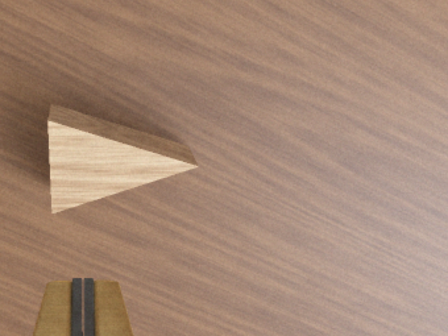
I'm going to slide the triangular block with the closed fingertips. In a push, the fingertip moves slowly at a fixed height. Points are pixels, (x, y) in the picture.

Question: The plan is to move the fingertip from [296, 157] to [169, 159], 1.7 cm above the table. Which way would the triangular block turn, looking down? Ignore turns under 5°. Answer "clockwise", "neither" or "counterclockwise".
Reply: neither
